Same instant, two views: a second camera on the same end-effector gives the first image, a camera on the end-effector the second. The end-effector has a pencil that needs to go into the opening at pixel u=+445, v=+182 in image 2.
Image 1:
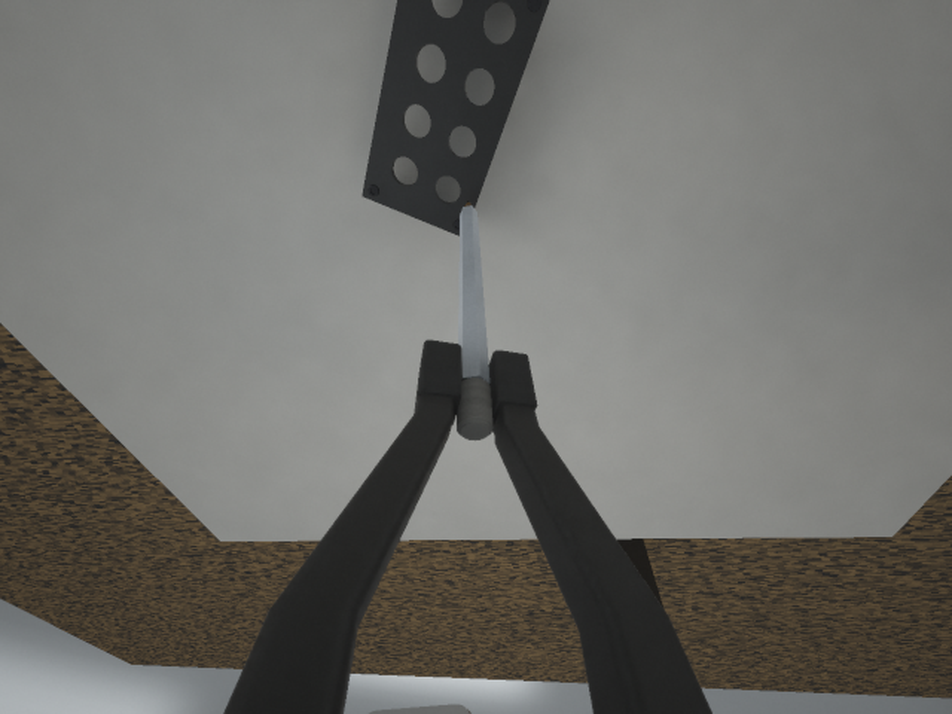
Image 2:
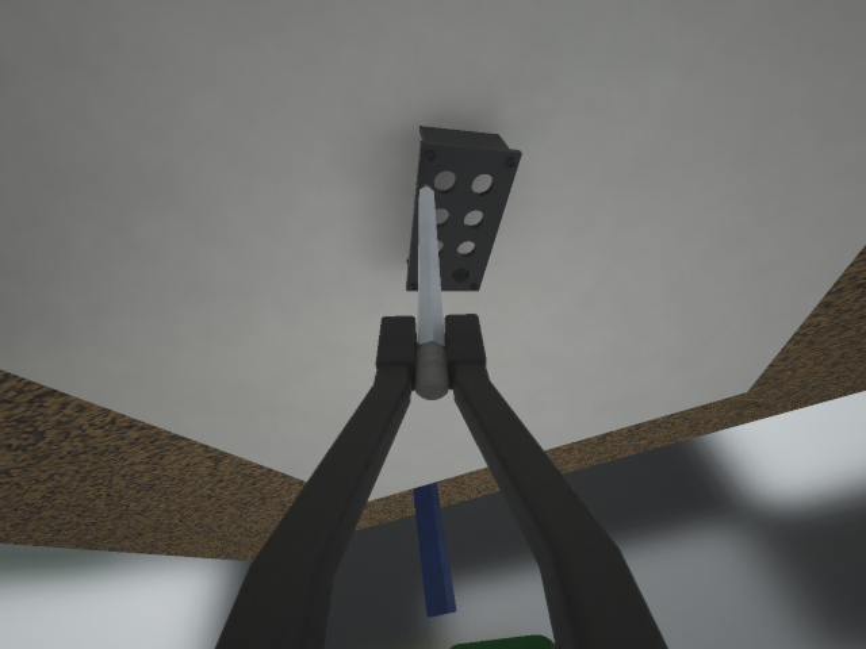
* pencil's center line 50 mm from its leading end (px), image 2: (427, 223)
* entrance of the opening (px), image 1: (447, 190)
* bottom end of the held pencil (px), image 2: (426, 183)
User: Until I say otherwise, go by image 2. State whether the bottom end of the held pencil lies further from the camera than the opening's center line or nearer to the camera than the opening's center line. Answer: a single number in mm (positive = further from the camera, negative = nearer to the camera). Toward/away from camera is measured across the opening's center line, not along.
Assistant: -5.8
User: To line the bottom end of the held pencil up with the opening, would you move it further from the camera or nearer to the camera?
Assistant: further
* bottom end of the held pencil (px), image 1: (468, 201)
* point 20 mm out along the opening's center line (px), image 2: (451, 199)
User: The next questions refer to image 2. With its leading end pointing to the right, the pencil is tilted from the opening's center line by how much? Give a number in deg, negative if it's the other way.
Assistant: 5.0
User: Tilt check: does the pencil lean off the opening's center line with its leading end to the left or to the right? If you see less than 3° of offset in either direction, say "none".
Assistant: right
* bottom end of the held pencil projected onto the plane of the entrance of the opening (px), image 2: (425, 180)
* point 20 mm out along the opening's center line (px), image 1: (441, 199)
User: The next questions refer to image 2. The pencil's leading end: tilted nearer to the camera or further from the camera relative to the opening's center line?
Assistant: further
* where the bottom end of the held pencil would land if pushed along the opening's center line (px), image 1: (468, 200)
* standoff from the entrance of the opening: 3.4 mm
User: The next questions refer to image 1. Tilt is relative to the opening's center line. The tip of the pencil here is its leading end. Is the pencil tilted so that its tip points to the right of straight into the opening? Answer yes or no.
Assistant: no
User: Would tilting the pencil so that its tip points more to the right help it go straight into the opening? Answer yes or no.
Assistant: yes
